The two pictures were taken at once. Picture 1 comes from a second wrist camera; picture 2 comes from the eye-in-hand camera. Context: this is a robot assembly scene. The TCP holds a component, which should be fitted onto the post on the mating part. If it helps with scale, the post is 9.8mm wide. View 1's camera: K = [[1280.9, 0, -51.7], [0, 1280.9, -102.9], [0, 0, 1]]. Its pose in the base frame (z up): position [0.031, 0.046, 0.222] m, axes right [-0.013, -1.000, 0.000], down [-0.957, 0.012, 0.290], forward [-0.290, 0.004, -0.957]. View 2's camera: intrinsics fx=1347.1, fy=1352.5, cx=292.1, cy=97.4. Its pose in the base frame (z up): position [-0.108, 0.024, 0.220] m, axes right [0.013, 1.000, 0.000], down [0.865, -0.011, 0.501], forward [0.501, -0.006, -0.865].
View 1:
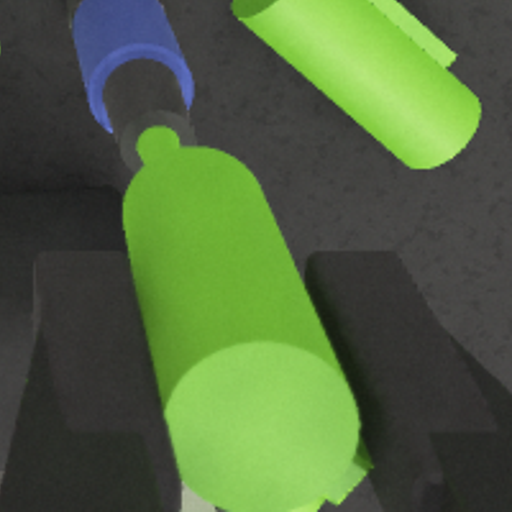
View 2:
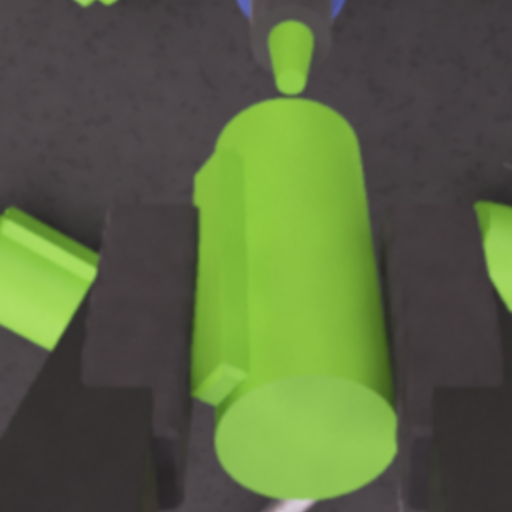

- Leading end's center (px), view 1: (193, 211)
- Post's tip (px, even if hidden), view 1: (171, 184)
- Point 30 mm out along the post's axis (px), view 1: (229, 361)
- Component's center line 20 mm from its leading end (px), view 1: (225, 316)
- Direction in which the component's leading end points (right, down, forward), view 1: [0.05, -0.21, 0.98]
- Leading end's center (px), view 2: (286, 155)
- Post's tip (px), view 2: (290, 82)
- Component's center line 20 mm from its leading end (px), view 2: (297, 297)
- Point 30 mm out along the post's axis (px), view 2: (290, 257)
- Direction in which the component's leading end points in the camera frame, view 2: [-0.05, -0.57, 0.82]
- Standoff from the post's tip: 10 mm
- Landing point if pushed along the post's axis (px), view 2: (287, 104)
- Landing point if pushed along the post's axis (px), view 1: (176, 162)
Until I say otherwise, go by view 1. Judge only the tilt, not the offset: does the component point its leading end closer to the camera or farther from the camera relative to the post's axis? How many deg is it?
6° farther
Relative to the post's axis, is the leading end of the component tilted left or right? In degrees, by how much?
1° right
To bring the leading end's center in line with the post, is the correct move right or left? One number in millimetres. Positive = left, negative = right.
1
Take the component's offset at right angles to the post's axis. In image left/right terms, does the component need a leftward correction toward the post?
Yes
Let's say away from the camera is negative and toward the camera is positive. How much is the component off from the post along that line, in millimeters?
+2 mm
